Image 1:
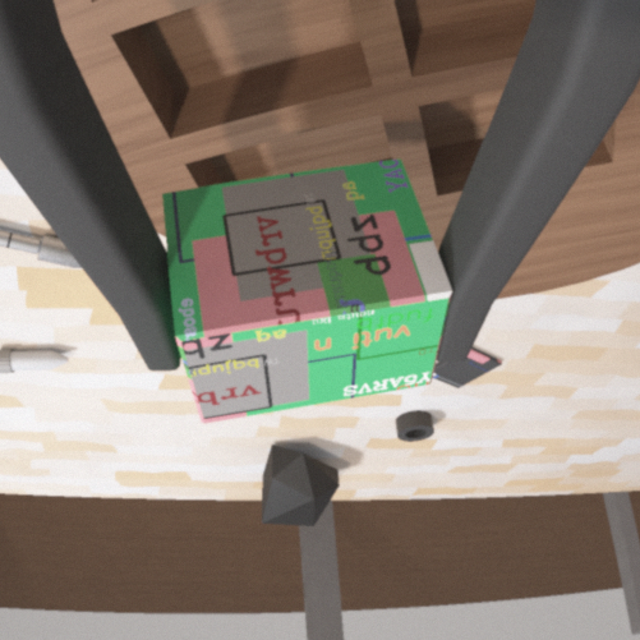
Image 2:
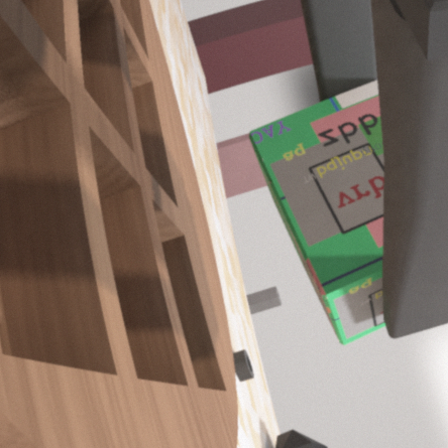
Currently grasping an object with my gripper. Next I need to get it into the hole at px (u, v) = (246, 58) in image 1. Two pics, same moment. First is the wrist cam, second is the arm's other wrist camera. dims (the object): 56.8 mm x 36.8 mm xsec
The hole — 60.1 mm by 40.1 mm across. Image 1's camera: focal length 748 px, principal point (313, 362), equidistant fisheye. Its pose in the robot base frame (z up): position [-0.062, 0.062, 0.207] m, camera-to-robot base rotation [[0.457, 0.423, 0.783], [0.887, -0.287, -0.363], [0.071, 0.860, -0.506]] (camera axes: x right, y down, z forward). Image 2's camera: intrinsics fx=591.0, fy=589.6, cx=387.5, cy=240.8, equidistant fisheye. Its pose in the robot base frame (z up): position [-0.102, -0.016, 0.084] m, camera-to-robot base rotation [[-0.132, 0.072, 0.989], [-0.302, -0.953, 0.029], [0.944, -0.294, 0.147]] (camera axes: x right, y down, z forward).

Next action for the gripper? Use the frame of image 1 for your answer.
Swing the object's back end 7 degrees to the left and 2 degrees away from the viewer, pivoting on its leading end. Twist it 15 degrees anticlockwise, as seen from its back end. Shift the object 8 mm to the left and 24 mm toward the viewer. Then push it straight in.
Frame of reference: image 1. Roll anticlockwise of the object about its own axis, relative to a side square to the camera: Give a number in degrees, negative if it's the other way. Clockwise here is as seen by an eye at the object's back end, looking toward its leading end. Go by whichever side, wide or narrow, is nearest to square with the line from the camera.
-6
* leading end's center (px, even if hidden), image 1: (285, 224)
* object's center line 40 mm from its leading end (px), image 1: (315, 355)
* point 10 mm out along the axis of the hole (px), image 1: (246, 81)
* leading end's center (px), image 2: (293, 240)
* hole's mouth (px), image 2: (137, 264)
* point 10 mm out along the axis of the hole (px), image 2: (174, 252)
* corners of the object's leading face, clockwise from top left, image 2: (248, 136), (321, 294), (339, 343), (273, 202)
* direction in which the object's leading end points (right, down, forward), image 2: [-0.90, 0.41, -0.17]
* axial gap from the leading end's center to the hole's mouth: 39 mm
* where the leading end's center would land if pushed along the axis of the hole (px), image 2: (165, 280)
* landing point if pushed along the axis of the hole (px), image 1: (279, 123)
